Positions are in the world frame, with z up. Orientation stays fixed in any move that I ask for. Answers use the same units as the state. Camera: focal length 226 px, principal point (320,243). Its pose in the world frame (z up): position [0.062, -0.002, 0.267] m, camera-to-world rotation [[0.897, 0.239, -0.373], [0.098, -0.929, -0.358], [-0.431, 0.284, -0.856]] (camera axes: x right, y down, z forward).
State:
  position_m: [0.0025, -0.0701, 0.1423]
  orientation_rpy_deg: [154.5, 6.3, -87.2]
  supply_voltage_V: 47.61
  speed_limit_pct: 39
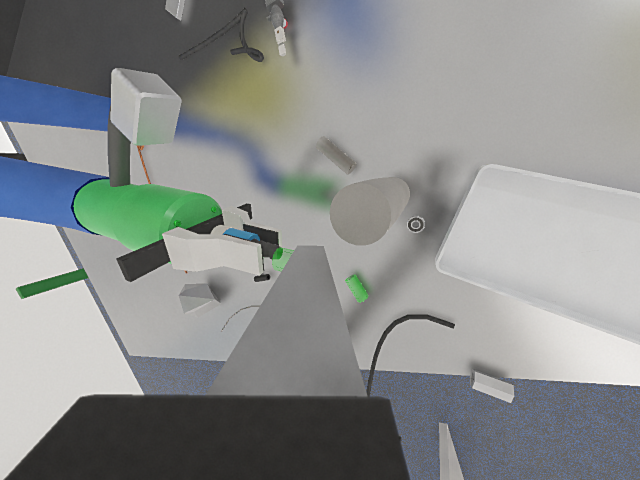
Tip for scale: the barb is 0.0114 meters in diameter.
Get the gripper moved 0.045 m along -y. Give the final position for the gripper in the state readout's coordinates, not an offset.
[0.0025, -0.1151, 0.1423]
